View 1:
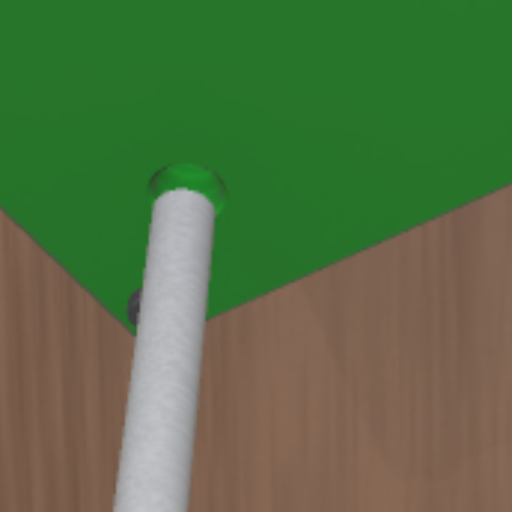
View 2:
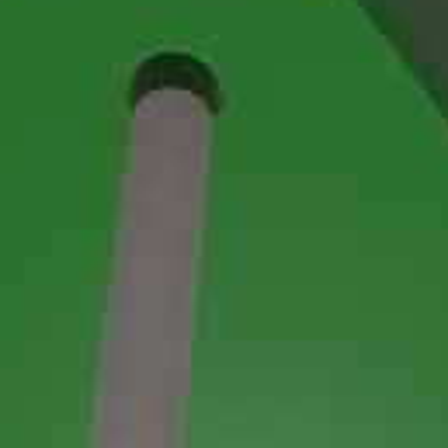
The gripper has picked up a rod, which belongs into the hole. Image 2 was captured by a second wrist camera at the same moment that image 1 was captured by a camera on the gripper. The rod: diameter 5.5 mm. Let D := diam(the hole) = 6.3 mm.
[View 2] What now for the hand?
It's lined up and straight, so push it straight in.
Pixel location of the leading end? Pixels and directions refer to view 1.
[184, 210]
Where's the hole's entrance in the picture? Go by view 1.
[187, 194]
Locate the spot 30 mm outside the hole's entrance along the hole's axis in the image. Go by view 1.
[158, 455]
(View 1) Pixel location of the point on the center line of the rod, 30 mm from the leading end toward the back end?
[154, 479]
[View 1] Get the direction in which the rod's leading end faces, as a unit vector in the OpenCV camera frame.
[0.01, -0.75, 0.66]
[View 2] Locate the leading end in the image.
[172, 116]
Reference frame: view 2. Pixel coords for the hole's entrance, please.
[174, 91]
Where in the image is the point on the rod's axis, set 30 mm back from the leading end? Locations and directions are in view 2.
[138, 421]
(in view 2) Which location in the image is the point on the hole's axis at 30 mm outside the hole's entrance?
[140, 387]
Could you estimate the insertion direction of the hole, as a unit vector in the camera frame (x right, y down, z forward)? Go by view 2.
[0.00, -0.68, 0.73]
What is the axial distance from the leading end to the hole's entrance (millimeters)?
2.6 mm
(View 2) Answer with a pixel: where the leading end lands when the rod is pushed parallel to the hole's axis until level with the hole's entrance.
[175, 95]
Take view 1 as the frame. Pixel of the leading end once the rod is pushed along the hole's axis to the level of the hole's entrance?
[186, 190]
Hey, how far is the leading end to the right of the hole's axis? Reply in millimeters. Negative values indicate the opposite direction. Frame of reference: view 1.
-0.1
